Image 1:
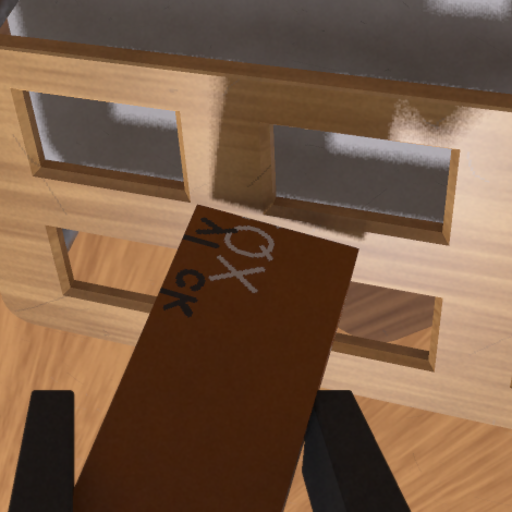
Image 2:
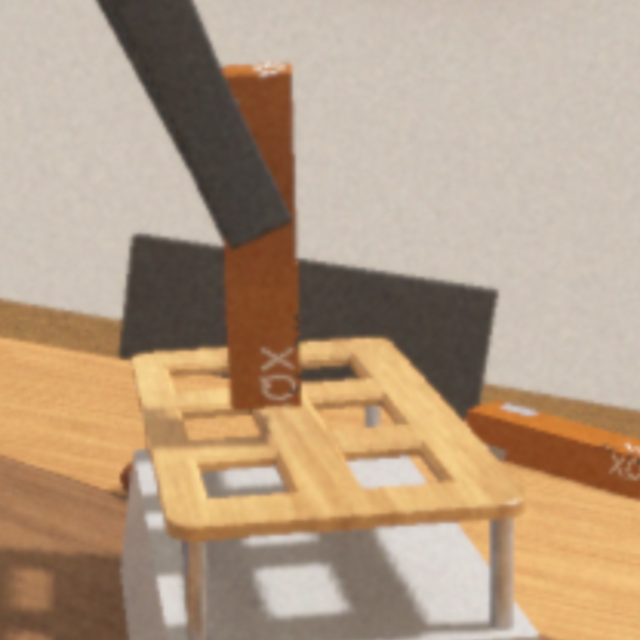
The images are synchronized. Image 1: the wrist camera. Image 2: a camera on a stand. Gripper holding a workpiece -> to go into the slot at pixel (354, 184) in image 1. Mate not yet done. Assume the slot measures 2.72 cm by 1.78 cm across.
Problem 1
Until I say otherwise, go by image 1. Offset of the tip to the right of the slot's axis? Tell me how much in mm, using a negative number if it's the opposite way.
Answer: -8.6
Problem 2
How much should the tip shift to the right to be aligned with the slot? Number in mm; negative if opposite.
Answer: 8.6
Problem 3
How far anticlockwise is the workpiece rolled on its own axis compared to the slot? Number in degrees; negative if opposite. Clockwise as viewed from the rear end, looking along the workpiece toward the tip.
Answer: -8.6
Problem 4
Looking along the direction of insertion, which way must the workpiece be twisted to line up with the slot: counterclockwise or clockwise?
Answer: counterclockwise
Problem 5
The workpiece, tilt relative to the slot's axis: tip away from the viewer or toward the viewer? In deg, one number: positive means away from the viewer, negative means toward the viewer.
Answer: -0.4
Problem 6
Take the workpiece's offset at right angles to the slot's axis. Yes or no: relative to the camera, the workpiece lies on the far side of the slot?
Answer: Yes
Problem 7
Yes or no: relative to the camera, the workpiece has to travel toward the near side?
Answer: Yes
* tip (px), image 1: (272,256)
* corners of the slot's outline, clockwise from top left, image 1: (267,129), (449,155), (440,238), (271,210)
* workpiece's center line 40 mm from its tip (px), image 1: (196,466)
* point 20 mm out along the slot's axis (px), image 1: (324,279)
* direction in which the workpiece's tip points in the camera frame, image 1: [0.36, -0.70, 0.61]
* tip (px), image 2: (266,394)
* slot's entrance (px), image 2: (221,419)
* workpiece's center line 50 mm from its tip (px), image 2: (259,184)
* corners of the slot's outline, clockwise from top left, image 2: (180,407), (250,402), (264,433), (190,438)
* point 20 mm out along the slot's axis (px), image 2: (217,340)
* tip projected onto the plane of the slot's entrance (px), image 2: (268,429)
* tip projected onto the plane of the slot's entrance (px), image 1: (285,217)
